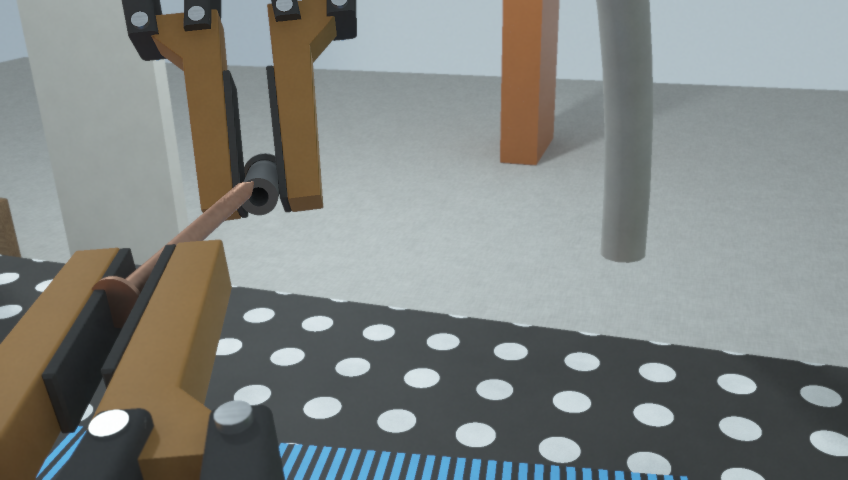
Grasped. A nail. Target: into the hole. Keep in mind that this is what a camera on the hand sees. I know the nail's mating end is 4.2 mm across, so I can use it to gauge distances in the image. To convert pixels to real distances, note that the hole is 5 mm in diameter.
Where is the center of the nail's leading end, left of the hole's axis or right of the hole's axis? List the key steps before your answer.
Tip at [252, 182], hole at [258, 196]
Gap along the axis ≈ 5.7 mm
Pushed straight in, it lands at [254, 177]
Its miss has a component of 2.5 px left
Scale that way ≈ 4.07 px/mm
Offset = 2.5 / 4.07 = 0.6 mm
Answer: Left
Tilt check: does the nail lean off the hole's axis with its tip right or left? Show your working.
Tip at [252, 182]
50 mm back along its center line: [155, 268]
If it were straight, that would be at [229, 242]
The difference has a component of 78.7 px left
At about 5.61 px/mm, that's 78.7 / 5.61 = 14.0 mm
Its rear end leans asin(14.0 / 50) = 16° that way, so its tip points right
Answer: Right
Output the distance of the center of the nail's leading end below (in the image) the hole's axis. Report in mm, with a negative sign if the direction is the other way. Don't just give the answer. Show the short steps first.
Tip at [252, 182], hole at [258, 196]
Gap along the axis ≈ 5.7 mm
Pushed straight in, it lands at [254, 177]
Its miss has a component of 19.2 px up in the image
Scale that way ≈ 3.91 px/mm
Offset = 19.2 / 3.91 = 4.9 mm
Answer: -4.9
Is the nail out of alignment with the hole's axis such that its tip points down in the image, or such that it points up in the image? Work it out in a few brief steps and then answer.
Tip at [252, 182]
50 mm back along its center line: [155, 268]
If it were straight, that would be at [229, 242]
The difference has a component of 26.8 px down in the image
At about 5.21 px/mm, that's 26.8 / 5.21 = 5.1 mm
Its rear end leans asin(5.1 / 50) = 6° that way, so its tip points up in the image
Answer: Up
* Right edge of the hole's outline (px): [268, 196]
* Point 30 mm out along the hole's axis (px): [247, 229]
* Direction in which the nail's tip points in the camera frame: [0.16, -0.38, 0.91]
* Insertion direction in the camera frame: [-0.12, -0.29, 0.95]
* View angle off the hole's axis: 14°
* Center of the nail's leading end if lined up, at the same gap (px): [256, 202]
